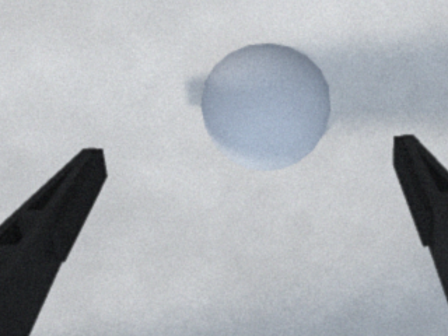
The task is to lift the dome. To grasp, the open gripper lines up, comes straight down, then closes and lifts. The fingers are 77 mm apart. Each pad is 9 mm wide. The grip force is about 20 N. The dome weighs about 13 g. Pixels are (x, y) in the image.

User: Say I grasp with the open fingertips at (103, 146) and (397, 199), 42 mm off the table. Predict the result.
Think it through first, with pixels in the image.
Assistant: Way in: clear.
Between the pads: nothing. They close 20 mm short of it.
Answer: The fingers miss it, and close on air.
